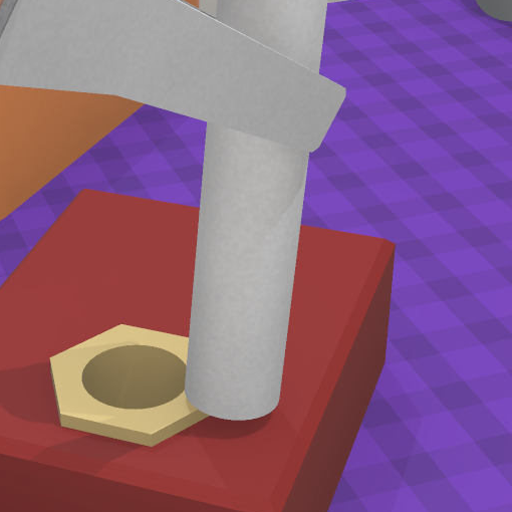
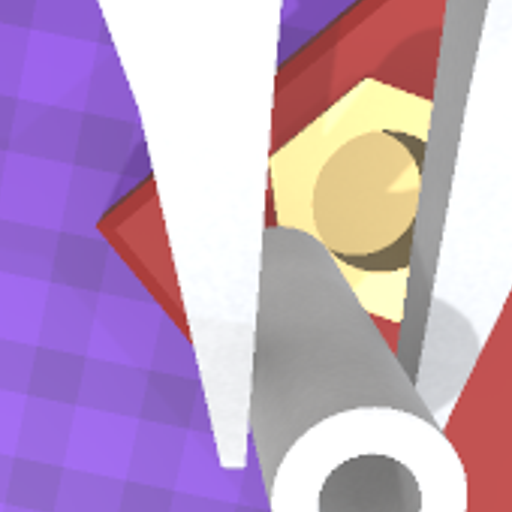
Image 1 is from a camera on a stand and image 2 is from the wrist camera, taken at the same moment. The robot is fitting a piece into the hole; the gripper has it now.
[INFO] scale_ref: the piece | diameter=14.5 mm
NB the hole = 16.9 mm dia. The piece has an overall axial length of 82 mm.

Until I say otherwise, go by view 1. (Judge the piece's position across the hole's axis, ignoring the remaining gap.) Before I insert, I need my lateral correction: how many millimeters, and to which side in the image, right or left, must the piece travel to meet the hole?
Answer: 14.9 mm, left
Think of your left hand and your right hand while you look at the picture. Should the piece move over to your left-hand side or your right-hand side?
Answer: It should move over to the left-hand side.
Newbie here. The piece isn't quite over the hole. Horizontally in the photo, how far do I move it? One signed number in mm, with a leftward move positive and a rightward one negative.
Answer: +14.9 mm
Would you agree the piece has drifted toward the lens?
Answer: Yes
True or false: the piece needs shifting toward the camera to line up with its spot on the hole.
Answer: False
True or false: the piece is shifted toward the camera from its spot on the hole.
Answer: True
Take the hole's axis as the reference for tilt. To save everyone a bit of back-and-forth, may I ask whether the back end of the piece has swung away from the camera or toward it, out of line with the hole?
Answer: Away
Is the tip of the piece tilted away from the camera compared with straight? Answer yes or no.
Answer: no
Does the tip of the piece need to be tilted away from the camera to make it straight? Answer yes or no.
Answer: yes
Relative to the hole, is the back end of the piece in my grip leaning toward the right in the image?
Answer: Yes
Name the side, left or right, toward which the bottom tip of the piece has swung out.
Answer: left
